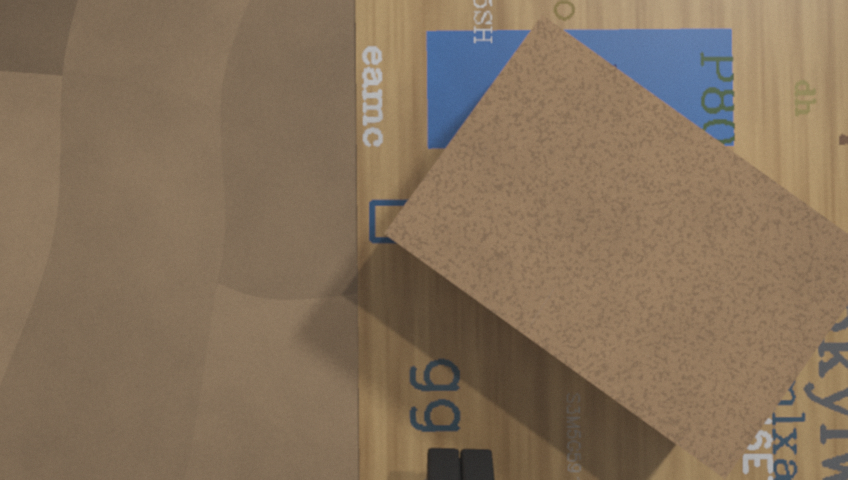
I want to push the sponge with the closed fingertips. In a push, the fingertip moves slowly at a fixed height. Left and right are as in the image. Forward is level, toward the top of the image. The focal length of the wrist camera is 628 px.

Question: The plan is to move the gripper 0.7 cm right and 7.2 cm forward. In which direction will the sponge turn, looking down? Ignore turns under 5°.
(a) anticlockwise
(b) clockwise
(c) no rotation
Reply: b
